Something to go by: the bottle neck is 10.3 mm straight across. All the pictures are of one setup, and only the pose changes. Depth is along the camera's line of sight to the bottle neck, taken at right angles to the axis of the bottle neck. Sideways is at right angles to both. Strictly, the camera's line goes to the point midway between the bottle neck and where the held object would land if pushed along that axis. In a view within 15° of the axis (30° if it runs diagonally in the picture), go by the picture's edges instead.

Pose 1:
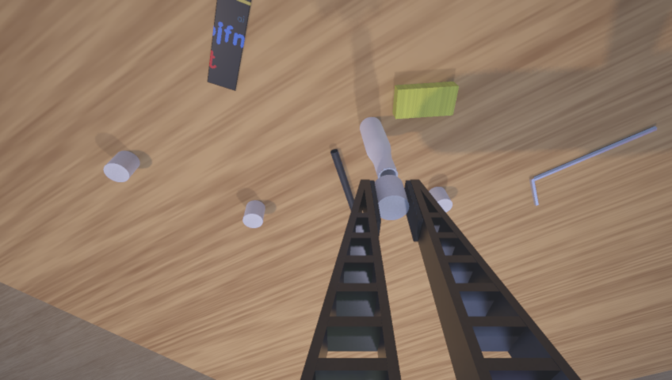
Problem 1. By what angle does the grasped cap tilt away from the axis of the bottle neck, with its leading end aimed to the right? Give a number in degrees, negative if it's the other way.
4
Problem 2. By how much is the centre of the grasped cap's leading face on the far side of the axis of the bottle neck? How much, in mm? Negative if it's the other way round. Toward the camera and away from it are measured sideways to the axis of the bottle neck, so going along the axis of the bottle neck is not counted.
-2.9
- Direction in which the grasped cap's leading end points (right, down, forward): [0.00, -0.61, 0.79]

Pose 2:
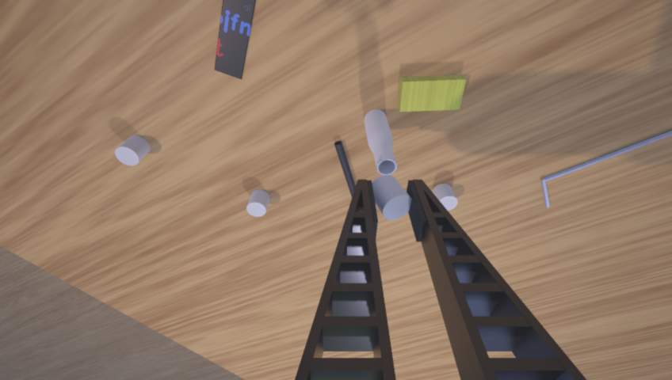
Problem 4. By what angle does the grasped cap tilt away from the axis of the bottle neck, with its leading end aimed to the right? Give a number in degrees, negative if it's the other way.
-17
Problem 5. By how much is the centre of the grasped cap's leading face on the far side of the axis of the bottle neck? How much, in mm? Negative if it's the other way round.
1.1
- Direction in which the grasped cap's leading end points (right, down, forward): [-0.31, -0.60, 0.73]

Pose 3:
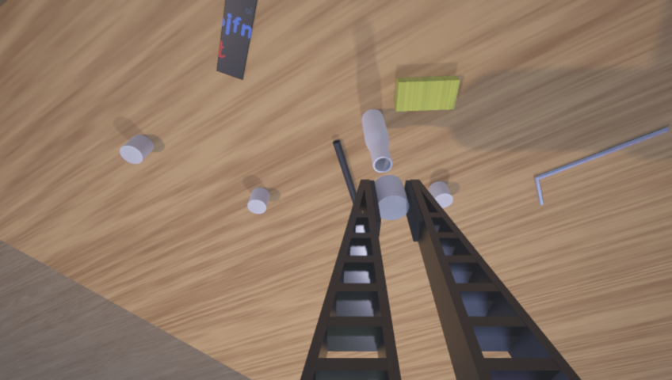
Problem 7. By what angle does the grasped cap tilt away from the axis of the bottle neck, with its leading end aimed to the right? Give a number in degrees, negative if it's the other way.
0
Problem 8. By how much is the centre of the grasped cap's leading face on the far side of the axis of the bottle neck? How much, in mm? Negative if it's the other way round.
0.0
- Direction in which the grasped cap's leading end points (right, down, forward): [0.00, -0.61, 0.79]

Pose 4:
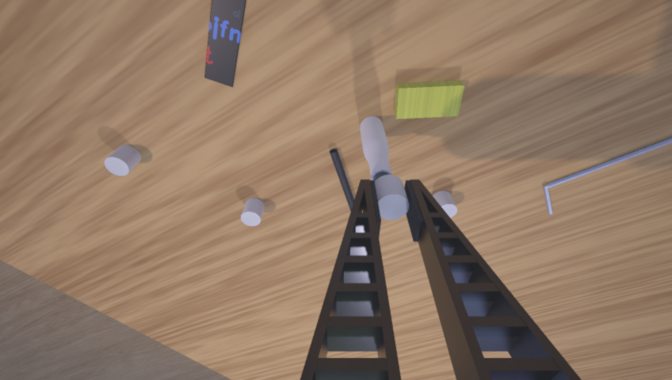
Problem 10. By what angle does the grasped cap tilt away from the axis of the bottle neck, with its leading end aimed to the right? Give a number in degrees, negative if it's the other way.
0
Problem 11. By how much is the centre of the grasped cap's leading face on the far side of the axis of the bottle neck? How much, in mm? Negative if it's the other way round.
1.7
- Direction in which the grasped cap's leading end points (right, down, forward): [0.01, -0.59, 0.81]

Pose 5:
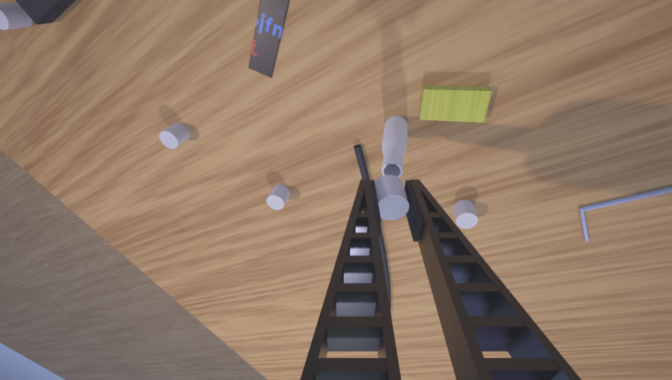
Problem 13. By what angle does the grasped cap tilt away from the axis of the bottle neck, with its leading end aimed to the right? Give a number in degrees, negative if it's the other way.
-11
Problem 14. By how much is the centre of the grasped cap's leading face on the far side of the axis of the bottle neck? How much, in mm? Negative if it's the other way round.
1.4
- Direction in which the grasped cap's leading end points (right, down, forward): [0.00, -0.61, 0.79]

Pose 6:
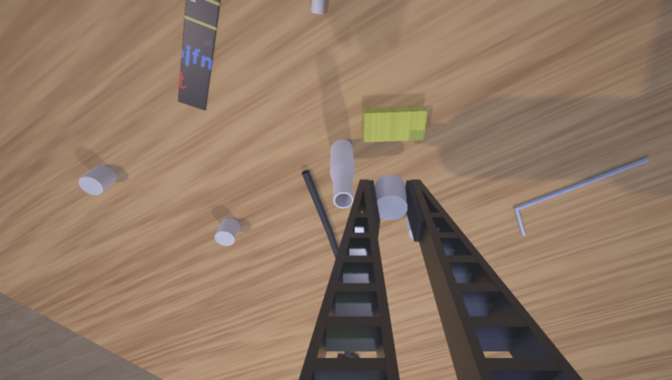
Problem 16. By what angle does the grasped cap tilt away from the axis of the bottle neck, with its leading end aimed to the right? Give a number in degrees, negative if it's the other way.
7
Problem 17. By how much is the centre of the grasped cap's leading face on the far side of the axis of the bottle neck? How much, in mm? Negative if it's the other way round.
-5.5
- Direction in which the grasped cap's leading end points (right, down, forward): [0.12, -0.61, 0.78]

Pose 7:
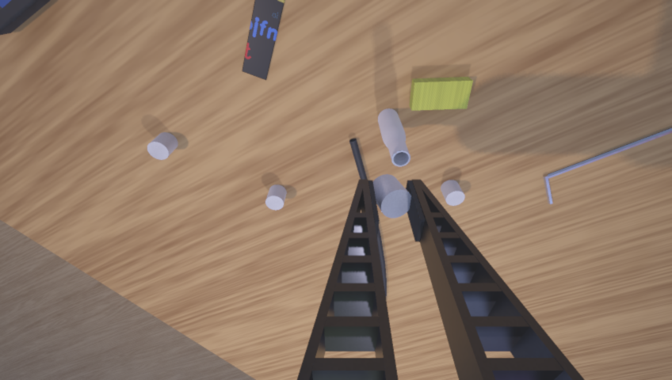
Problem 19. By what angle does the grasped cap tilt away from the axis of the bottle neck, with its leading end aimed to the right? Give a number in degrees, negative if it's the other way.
-15
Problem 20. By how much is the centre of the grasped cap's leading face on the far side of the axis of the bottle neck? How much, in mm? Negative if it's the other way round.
-4.6
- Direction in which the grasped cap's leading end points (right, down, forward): [-0.22, -0.47, 0.85]

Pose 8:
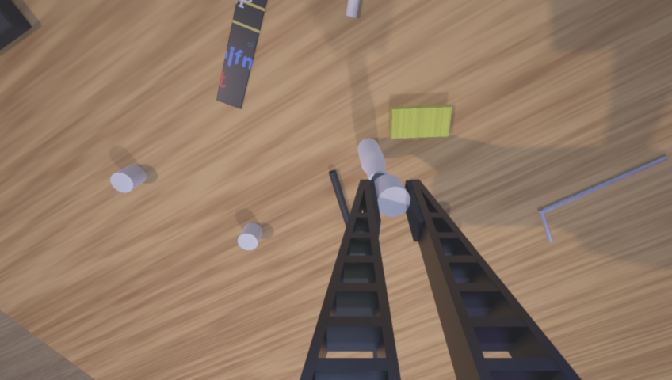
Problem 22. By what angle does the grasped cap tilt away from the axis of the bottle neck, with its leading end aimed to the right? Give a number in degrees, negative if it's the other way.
-2
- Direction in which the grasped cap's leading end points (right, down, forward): [-0.04, -0.40, 0.92]
